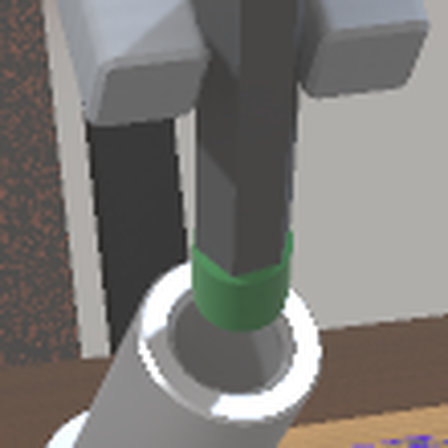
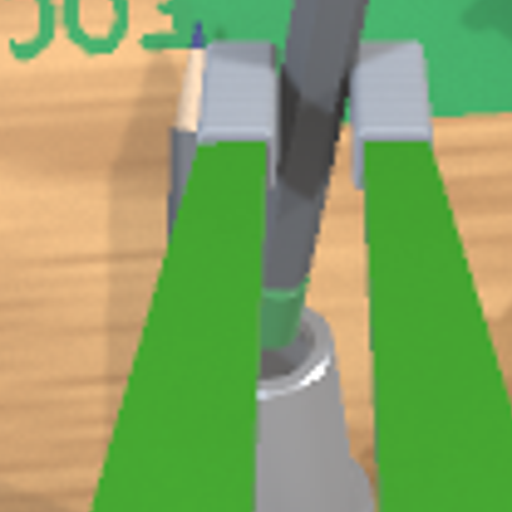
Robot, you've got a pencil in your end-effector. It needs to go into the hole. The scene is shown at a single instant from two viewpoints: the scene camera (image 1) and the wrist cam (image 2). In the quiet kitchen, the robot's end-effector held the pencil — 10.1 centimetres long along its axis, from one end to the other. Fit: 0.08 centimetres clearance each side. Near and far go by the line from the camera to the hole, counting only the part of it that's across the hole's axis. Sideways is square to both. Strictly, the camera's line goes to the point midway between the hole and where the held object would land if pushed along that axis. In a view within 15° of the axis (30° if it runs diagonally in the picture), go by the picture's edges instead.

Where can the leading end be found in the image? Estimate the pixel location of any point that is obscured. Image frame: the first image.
[240, 294]

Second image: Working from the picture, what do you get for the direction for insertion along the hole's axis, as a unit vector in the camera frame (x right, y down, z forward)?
[0.11, 0.83, 0.54]

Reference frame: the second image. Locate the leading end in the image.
[265, 331]

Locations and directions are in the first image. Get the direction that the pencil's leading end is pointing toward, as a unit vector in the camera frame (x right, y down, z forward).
[0.08, 0.49, 0.87]

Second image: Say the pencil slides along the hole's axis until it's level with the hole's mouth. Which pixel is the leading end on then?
[269, 354]

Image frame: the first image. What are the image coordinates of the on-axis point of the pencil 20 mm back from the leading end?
[245, 169]

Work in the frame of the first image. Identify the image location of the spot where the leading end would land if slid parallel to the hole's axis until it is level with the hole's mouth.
[226, 320]

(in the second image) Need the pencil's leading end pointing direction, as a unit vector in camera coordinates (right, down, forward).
[-0.16, 0.83, 0.53]

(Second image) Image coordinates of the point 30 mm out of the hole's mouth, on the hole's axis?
[235, 154]

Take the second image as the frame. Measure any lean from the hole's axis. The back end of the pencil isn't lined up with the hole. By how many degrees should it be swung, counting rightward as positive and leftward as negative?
-15°

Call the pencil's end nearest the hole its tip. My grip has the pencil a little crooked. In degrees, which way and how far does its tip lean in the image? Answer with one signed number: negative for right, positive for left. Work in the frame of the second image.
15°

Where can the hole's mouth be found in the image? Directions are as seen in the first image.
[231, 337]

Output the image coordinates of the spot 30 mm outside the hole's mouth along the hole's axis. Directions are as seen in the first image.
[345, 129]

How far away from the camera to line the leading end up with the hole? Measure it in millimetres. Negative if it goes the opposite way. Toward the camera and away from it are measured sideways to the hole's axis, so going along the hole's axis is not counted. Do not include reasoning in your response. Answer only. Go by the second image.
1.6

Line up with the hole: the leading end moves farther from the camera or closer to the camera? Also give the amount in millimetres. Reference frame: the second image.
1.6 mm farther

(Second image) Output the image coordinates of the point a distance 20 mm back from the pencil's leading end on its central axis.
[290, 204]

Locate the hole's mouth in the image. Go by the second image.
[269, 344]
